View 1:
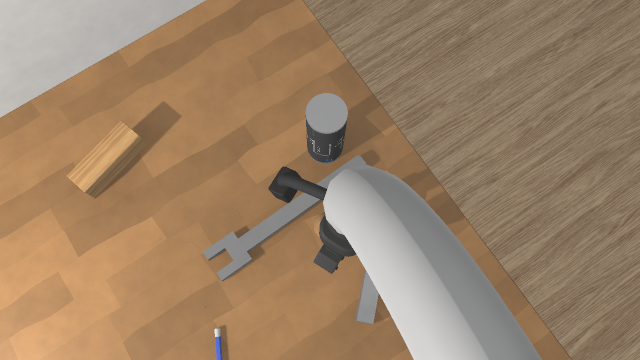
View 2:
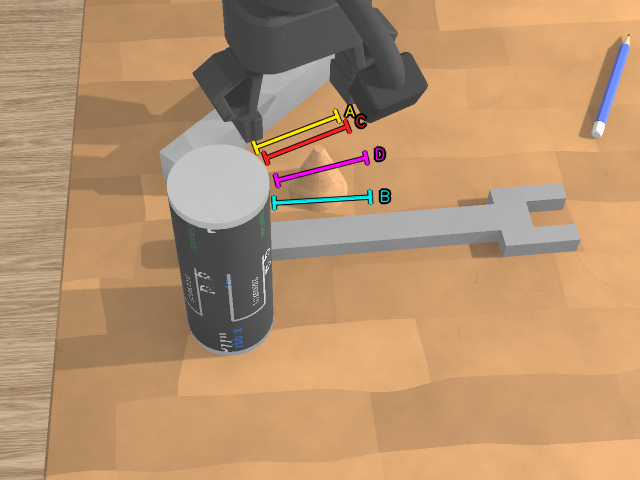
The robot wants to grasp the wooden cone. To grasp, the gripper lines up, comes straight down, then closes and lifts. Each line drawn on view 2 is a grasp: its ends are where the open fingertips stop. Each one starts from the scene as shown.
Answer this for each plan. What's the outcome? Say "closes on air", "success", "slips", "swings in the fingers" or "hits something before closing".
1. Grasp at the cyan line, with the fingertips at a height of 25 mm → closes on air
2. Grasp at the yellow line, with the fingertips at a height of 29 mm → closes on air
